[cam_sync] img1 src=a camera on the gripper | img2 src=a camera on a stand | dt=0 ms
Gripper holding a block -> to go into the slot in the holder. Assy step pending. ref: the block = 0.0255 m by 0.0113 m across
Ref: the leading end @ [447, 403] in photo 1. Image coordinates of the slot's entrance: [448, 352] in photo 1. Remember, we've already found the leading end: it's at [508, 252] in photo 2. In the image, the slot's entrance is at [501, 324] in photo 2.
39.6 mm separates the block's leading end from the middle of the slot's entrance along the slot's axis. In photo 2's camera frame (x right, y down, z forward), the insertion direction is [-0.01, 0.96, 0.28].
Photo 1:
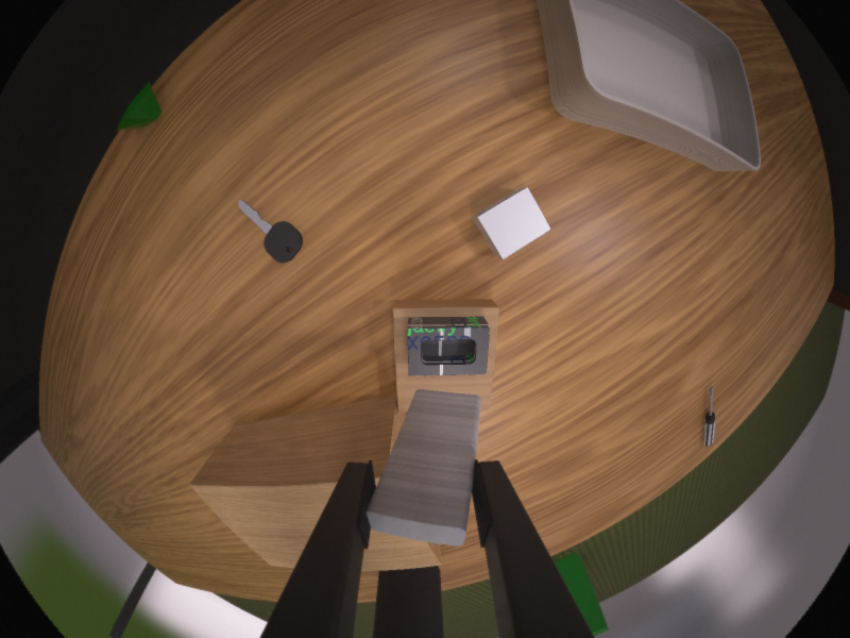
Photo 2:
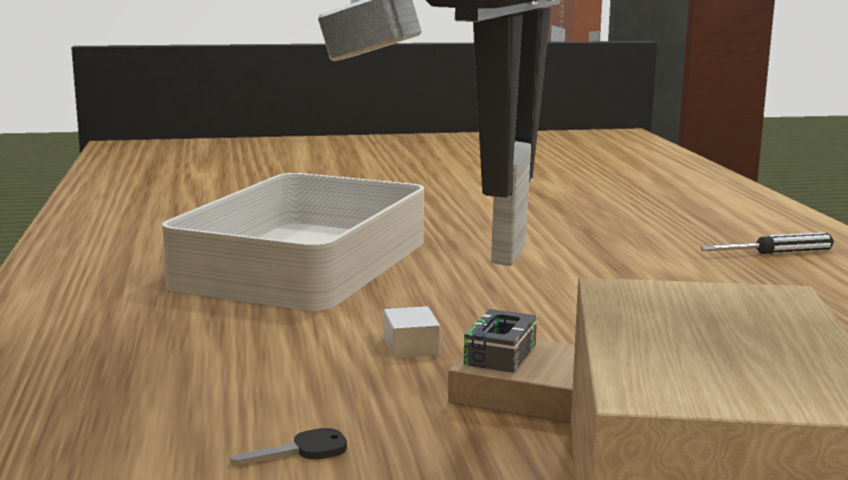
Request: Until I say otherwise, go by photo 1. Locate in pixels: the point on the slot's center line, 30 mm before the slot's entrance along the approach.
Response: [454, 382]
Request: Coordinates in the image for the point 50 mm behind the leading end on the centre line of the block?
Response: [418, 516]
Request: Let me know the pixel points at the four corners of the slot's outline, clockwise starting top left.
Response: [420, 339], [477, 339], [475, 364], [420, 365]
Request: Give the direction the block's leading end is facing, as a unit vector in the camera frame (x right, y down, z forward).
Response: [0.21, -0.38, 0.90]
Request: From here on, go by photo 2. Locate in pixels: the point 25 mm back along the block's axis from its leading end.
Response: [510, 208]
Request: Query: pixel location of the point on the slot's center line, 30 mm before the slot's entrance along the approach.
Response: [503, 268]
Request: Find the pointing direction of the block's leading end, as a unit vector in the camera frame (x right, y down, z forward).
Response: [0.00, 0.87, 0.49]
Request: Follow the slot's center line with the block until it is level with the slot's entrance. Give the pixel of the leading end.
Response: [506, 327]
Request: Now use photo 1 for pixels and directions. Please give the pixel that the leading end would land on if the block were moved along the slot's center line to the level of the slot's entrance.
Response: [441, 359]
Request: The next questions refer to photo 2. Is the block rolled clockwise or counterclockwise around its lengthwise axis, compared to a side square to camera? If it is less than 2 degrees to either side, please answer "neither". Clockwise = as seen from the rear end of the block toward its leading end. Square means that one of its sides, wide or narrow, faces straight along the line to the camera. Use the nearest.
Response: clockwise
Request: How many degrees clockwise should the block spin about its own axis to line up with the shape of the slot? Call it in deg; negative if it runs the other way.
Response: 0
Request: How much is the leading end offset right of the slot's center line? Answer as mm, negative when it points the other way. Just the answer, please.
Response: +2
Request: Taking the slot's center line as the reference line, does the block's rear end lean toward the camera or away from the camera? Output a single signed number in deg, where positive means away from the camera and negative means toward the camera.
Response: -13
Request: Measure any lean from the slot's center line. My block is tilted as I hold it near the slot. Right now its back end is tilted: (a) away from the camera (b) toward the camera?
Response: b
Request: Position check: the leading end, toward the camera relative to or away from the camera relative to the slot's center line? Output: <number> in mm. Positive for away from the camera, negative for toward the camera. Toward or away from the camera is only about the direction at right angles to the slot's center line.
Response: -5
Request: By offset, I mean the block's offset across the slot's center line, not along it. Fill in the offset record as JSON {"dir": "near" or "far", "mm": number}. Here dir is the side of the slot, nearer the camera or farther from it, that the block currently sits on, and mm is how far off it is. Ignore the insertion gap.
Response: {"dir": "near", "mm": 5}
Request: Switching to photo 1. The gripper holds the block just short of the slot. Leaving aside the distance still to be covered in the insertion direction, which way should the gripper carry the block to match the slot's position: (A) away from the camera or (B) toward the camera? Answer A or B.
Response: B
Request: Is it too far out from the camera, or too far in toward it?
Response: Too far out from the camera, 3 mm.
